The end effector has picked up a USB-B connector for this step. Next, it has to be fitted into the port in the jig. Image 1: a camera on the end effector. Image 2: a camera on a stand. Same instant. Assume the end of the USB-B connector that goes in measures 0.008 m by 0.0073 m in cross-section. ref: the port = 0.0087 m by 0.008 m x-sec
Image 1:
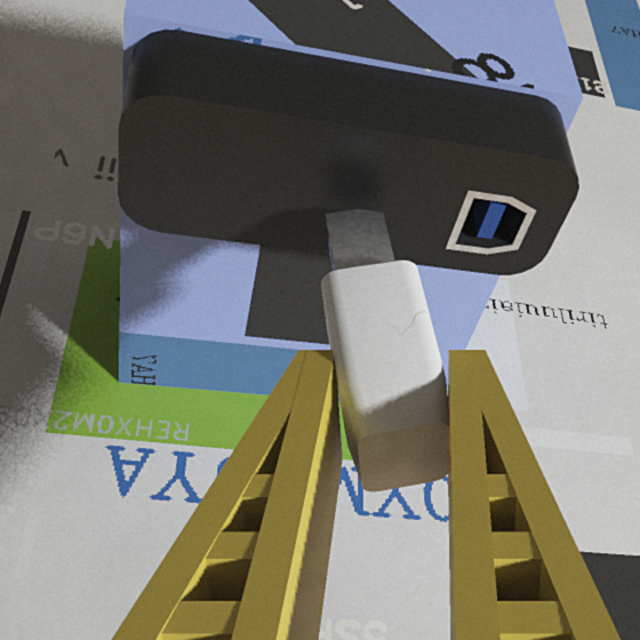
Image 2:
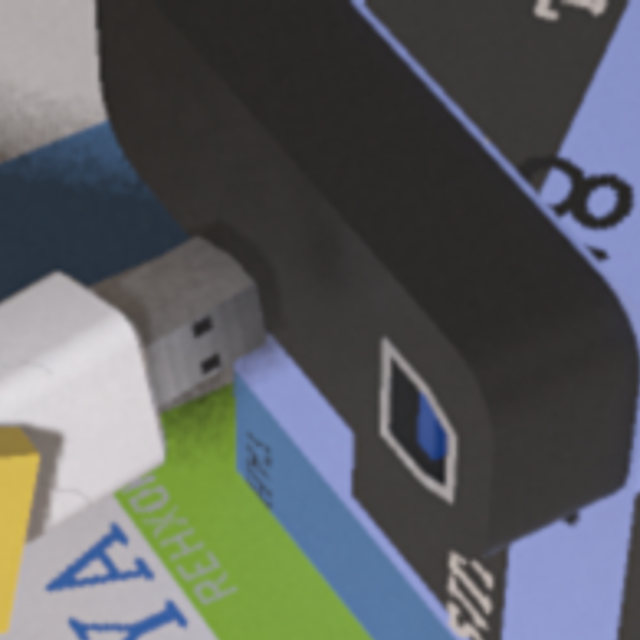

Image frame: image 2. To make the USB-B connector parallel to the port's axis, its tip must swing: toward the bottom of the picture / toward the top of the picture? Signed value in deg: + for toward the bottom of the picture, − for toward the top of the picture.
6
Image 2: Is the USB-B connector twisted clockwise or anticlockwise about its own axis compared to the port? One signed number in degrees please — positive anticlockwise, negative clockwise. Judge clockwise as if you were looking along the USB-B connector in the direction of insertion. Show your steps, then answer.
Across its tip, its midline runs from [227, 251] to [245, 335]
Matched to the port, that would run from [235, 257] to [237, 329]
So it's rolled about 15° anticlockwise
=> 15
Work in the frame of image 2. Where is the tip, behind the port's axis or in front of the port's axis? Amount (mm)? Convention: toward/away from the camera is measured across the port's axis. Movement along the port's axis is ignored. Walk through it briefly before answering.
Image 2: tip at [236, 293], port at [418, 427]
Image 1: tip at [355, 230], port at [492, 225]
Let g be the gap along the axis, d the offset away from image 2's camera, and s the offset downward in image 2
s ≈ -15.1 mm
In image 2 it looks 8.5 mm out along the axis: 0.92 g + 0.38 d + 0.01 s = 8.5
In image 1 it looks -17.4 mm across the axis (right is positive): -0.89 d + 0.45 s = -17.4
Solving: g = 4.5 mm, d = 11.9 mm
=> behind, 11.9 mm
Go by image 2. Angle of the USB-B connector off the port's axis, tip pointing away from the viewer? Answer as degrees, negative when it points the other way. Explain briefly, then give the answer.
If it were straight, the USB-B connector would be seen about 69° from end-on
It's seen about 65° from end-on
Its rear end leans 69 - 65 = 4° toward the viewer, so its tip points away from the viewer
=> 4
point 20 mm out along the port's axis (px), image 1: [512, 338]
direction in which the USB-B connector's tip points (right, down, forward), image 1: [-0.20, -0.80, 0.56]
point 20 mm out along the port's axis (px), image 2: [191, 534]
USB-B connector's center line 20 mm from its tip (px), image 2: [30, 414]
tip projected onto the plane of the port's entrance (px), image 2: [285, 271]
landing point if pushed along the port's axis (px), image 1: [354, 206]
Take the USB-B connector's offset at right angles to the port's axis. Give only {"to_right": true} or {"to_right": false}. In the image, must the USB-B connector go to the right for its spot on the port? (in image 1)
{"to_right": true}
